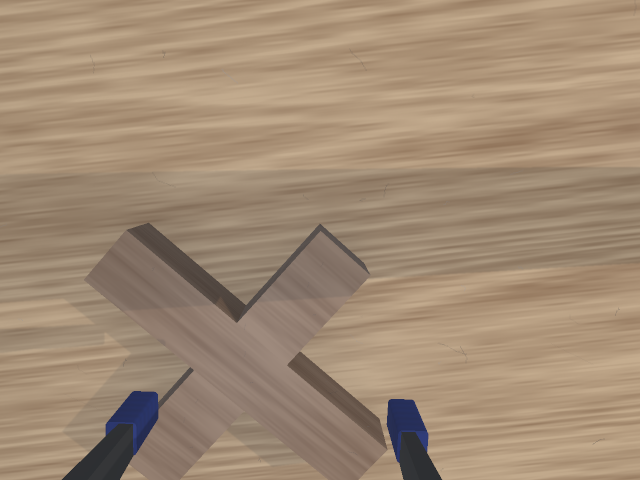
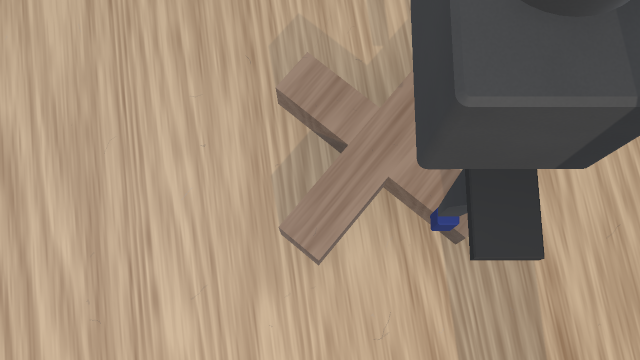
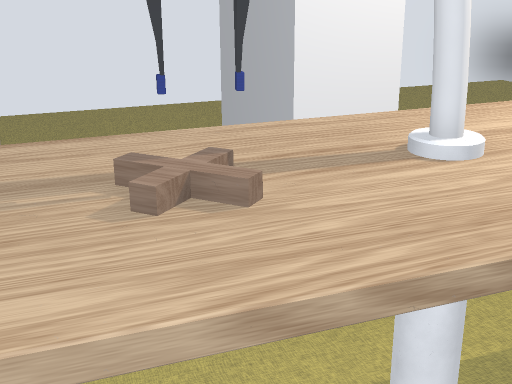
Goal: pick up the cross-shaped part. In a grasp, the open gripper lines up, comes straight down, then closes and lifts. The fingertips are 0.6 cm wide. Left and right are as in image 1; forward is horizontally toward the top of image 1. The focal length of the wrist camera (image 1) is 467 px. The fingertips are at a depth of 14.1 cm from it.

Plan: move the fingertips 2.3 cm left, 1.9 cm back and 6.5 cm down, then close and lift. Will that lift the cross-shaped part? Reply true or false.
false

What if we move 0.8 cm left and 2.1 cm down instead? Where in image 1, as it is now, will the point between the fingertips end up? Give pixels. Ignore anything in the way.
(256, 378)
